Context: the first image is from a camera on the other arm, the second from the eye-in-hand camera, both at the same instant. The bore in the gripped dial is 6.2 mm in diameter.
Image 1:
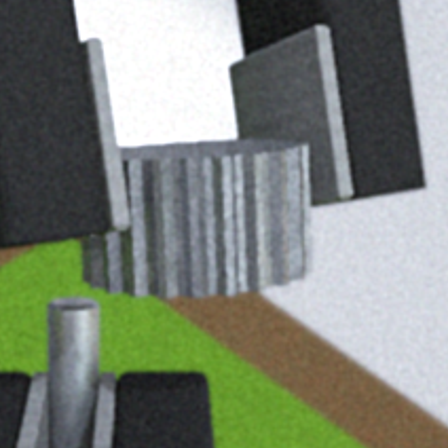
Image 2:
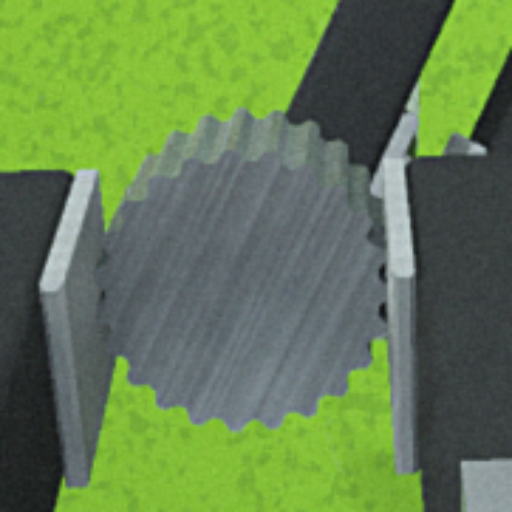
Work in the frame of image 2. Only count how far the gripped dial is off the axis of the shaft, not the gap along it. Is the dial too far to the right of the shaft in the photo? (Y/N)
N
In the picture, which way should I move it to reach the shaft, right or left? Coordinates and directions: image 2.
right
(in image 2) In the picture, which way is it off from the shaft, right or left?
left
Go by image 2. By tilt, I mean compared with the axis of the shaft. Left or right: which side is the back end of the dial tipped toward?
Right
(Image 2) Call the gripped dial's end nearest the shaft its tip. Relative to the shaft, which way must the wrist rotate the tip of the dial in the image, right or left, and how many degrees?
Right, 3 degrees
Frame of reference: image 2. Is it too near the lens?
Yes
